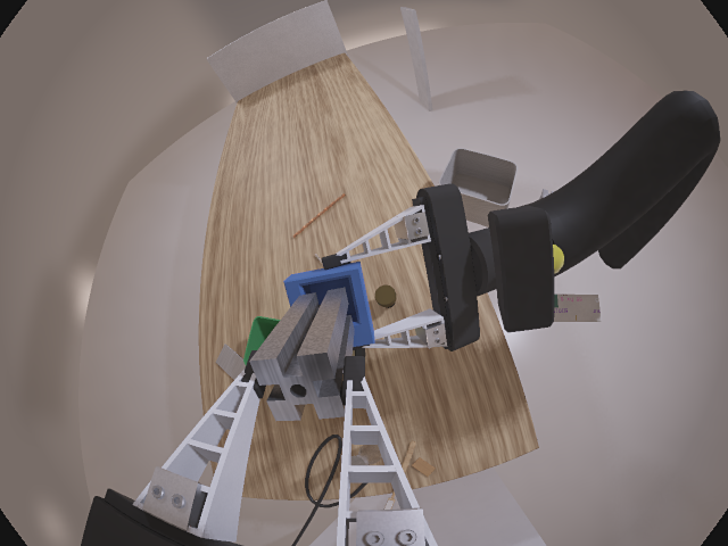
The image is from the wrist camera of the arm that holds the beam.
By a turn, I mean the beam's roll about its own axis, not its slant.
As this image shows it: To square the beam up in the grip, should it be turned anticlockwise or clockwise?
Clockwise

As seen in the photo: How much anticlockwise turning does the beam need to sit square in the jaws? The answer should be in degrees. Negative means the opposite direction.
-11.5

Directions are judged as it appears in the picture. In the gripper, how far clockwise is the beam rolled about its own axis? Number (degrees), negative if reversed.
-11.5

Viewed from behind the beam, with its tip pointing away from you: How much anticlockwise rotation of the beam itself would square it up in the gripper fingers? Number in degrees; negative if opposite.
-11.5
